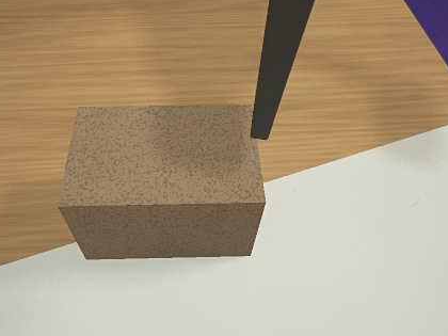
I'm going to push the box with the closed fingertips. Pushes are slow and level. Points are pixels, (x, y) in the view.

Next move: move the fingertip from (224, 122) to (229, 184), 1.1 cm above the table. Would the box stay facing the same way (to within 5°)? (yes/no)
no
